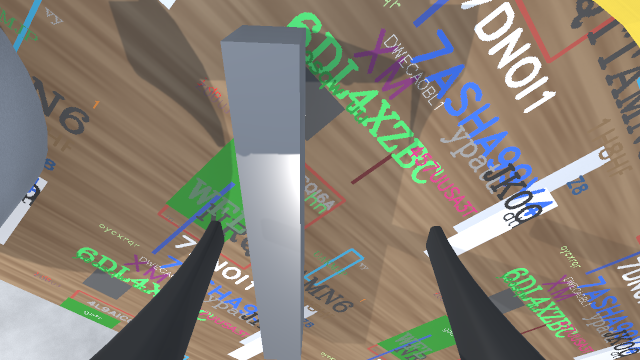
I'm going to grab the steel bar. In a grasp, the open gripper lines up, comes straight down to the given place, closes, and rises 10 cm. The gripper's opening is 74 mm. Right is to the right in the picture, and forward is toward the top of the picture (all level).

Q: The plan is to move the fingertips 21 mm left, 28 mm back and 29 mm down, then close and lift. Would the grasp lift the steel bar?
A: Yes

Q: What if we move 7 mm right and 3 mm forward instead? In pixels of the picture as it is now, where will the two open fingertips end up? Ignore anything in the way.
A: [240, 224] and [450, 229]
